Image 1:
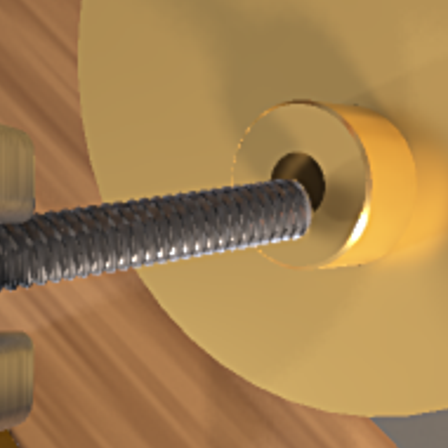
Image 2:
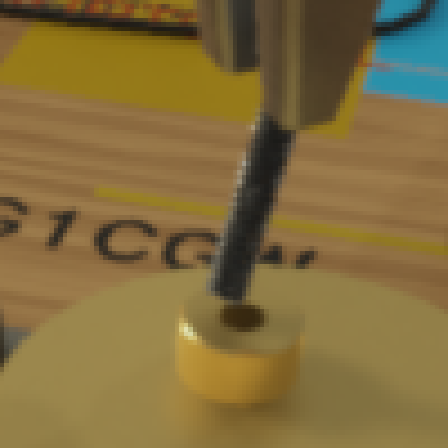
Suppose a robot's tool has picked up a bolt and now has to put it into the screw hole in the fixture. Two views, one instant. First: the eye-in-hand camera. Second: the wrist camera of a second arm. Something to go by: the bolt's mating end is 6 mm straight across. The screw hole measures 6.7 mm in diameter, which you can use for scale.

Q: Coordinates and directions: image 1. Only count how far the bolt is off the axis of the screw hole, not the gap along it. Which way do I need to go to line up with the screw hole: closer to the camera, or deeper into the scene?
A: Deeper into the scene.
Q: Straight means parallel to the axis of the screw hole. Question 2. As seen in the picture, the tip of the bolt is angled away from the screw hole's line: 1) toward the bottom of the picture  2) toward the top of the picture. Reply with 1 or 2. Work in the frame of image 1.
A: 2
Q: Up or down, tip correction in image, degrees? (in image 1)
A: Down 7°
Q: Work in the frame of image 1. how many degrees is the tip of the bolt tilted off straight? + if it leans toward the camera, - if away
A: +18°
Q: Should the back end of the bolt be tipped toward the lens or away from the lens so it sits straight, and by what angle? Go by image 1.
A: Toward the lens, 18°
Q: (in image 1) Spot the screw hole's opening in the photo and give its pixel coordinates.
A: [297, 185]
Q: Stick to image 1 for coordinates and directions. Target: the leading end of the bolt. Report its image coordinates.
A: [295, 207]
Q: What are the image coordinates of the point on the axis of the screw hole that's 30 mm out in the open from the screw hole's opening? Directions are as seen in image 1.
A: [34, 184]
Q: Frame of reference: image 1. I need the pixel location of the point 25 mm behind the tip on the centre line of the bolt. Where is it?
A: [23, 251]
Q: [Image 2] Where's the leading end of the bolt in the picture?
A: [225, 294]
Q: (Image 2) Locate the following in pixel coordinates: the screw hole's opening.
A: [242, 316]
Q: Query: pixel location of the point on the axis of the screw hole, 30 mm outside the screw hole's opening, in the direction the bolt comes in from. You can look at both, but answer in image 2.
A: [262, 111]
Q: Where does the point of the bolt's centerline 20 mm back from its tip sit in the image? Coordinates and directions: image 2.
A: [269, 151]
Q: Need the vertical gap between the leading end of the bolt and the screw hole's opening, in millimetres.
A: 2.6 mm
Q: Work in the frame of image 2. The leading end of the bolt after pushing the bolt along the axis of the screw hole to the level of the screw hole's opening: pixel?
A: [223, 310]
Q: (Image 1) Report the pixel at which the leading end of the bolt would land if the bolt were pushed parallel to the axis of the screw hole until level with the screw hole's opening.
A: [312, 207]
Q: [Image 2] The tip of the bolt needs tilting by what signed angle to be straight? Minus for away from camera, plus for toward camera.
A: -16°
